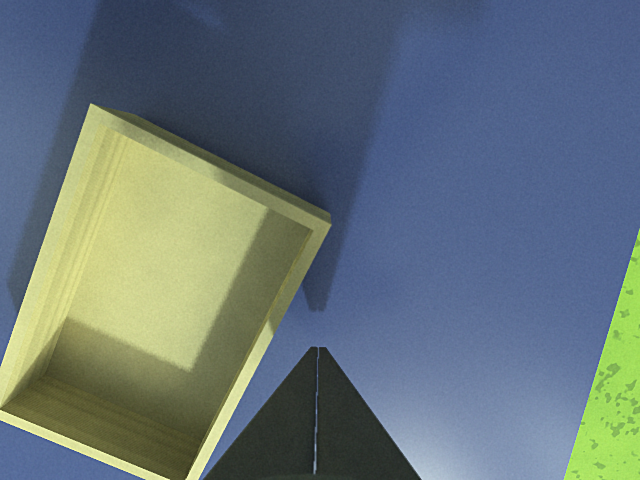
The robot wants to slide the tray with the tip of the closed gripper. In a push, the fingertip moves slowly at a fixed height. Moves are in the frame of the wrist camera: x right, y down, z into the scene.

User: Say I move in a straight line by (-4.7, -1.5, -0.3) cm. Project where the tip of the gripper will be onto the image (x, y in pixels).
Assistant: (187, 318)

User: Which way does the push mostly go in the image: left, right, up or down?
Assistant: left

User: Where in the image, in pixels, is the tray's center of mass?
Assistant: (167, 306)

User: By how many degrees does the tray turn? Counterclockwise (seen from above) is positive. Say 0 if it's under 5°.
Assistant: 0
